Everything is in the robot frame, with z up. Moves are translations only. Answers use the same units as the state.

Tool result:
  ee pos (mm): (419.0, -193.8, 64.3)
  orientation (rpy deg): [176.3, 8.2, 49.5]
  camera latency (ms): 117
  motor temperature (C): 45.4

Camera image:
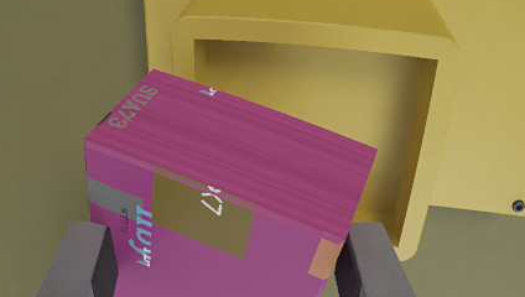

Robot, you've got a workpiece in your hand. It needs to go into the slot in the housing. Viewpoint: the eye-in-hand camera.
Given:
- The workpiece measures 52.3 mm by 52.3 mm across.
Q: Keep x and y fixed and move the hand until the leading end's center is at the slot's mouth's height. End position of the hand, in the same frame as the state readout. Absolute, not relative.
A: (419.0, -193.8, 51.3)
